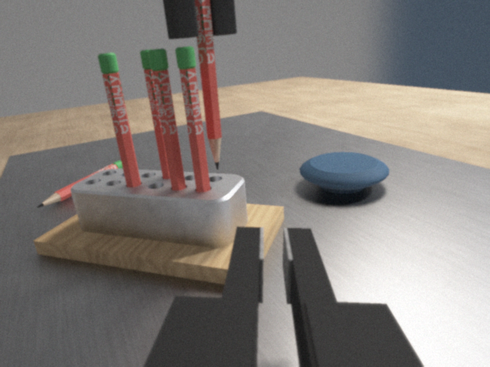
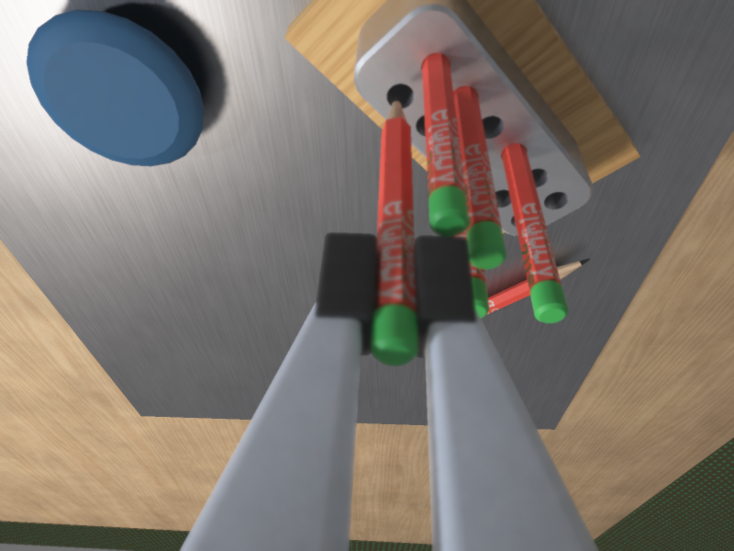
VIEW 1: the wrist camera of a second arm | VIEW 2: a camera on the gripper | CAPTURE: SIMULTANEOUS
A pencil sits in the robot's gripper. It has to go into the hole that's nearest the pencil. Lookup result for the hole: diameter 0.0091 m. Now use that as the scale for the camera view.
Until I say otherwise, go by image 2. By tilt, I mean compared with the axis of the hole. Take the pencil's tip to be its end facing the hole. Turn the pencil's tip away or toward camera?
toward
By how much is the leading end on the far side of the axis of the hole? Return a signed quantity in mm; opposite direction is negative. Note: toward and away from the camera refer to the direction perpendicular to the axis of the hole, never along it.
-3
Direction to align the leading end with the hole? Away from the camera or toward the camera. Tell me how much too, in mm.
3 mm away
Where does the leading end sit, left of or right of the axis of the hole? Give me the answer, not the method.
left
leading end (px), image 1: (217, 169)
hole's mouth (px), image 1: (214, 178)
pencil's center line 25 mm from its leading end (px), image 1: (213, 125)
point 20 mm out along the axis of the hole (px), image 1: (210, 145)
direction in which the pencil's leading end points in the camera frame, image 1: [0.06, 0.91, 0.41]
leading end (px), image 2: (396, 97)
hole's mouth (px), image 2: (400, 96)
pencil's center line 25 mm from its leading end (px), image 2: (396, 141)
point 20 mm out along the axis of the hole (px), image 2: (400, 131)
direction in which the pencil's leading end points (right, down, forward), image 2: [0.04, -0.73, 0.68]
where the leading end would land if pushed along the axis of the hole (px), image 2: (396, 86)
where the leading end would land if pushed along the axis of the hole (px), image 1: (218, 180)
